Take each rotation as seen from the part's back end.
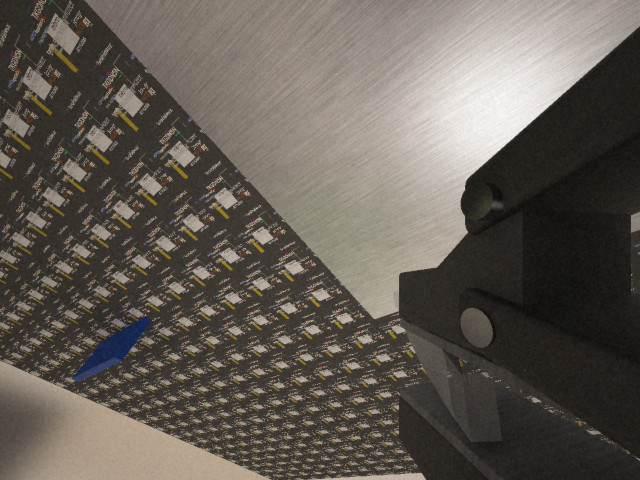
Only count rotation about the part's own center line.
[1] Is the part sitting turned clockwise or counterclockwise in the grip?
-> counterclockwise
